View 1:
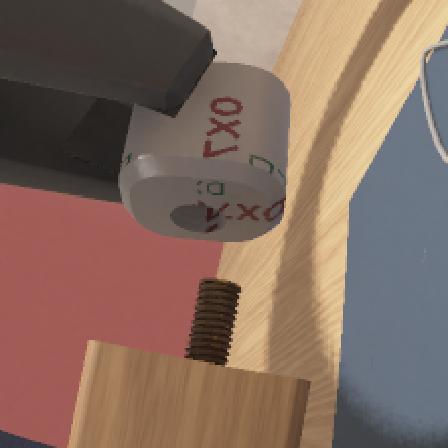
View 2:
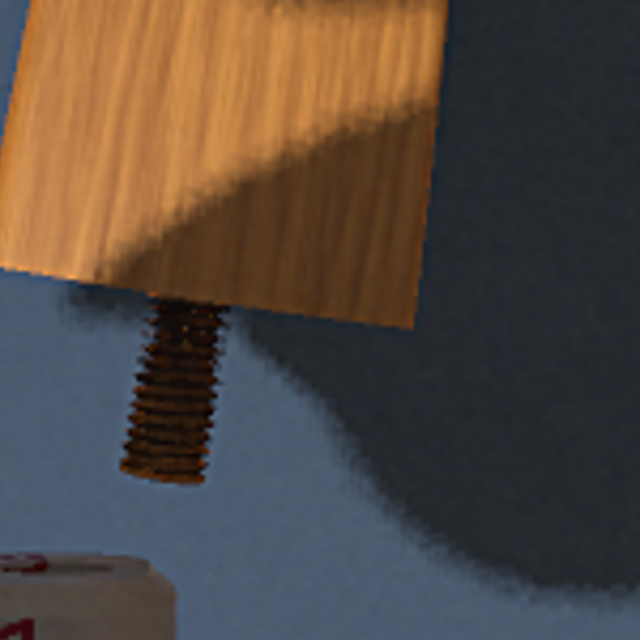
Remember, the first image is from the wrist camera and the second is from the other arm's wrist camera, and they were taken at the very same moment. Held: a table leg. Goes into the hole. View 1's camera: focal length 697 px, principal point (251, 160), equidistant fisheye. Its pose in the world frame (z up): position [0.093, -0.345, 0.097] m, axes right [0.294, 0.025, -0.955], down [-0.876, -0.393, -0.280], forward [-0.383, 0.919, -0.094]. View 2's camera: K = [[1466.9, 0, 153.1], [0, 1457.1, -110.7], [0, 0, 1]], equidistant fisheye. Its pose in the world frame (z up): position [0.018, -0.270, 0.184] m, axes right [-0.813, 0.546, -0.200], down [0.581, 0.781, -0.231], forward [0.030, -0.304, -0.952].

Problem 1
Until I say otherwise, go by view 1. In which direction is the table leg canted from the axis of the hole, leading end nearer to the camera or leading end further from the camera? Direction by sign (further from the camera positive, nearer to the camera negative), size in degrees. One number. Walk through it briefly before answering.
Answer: If it were straight, the table leg would be seen about 66° from end-on
It's seen about 76° from end-on
Its back end leans 76 - 66 = 10° further from the camera, so its leading end points nearer to the camera
Answer: -10

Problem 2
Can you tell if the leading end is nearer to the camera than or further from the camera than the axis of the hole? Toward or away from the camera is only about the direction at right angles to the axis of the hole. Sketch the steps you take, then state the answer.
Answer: View 1: leading end at (220, 284), hole at (198, 218)
View 2: leading end at (161, 476), hole at (56, 567)
Let g be the gap along the axis, d the offset away from view 1's camera, and s the offset to the right in view 1
s ≈ 3.9 mm
In view 1 it looks 8.2 mm out along the axis: 0.87 g + 0.49 d - 0.01 s = 8.2
In view 2 it looks 7.0 mm across the axis (right is positive): 0.99 d + 0.13 s = 7.0
Solving: g = 5.8 mm, d = 6.6 mm
Answer: Further
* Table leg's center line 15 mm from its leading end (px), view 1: (199, 394)
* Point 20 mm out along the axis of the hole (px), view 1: (179, 367)
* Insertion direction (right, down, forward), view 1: [0.07, -0.82, 0.57]
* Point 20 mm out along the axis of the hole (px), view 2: (53, 263)
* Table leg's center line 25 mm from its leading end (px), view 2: (220, 110)
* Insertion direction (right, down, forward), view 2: [0.02, 0.94, -0.34]
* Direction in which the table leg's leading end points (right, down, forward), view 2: [-0.16, 0.95, -0.25]
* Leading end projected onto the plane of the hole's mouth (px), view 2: (163, 561)
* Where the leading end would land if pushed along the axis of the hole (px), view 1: (224, 245)

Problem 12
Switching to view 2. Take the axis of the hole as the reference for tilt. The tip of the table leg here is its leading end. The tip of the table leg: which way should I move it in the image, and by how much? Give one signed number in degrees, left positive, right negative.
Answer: -10°

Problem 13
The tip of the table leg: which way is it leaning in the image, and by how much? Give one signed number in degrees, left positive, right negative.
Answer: 10°
